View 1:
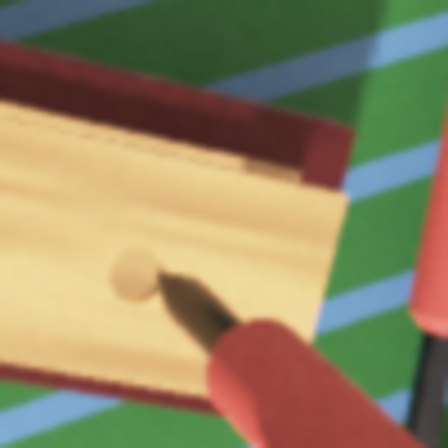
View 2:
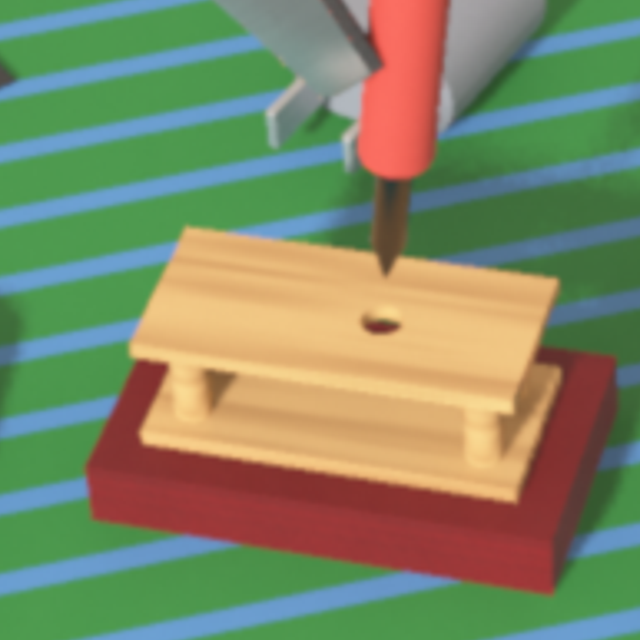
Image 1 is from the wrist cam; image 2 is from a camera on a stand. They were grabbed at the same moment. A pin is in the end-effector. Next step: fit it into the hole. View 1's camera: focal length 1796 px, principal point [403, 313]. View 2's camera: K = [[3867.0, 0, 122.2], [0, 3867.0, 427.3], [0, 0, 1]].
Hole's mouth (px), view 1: [137, 275]
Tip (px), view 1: [159, 273]
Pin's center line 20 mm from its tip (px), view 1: [239, 351]
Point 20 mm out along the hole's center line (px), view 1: [189, 322]
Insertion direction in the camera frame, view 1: [-0.37, -0.23, 0.90]
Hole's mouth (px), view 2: [382, 320]
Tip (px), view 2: [385, 275]
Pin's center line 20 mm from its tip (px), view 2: [394, 169]
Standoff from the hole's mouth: 6 mm
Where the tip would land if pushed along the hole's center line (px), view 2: [388, 312]
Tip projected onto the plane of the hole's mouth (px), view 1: [144, 260]
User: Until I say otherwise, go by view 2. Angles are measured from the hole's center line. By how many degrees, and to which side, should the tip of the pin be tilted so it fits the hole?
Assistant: 5.8° to the right
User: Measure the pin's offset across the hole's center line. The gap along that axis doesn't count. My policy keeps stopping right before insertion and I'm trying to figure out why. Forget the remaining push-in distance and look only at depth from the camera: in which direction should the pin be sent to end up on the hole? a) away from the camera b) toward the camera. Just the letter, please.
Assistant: b
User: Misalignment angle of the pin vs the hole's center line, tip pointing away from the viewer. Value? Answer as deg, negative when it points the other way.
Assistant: 9.0
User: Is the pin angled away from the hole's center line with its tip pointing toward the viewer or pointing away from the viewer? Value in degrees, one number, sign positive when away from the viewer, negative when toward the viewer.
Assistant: 9.0
